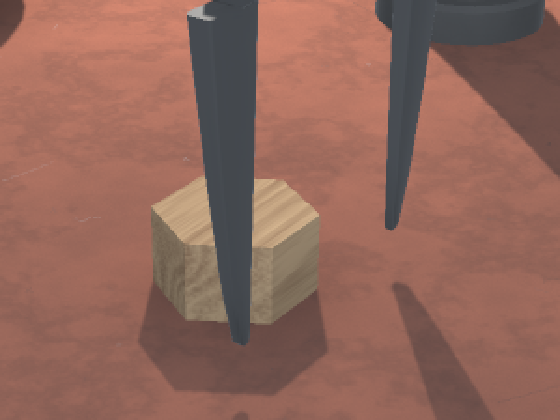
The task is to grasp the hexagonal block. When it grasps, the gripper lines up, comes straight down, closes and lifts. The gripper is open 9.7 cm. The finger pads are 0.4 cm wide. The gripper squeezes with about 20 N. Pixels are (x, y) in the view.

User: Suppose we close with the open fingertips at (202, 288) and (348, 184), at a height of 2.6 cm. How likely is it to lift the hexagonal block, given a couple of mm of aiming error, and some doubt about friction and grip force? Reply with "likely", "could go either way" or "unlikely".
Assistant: could go either way
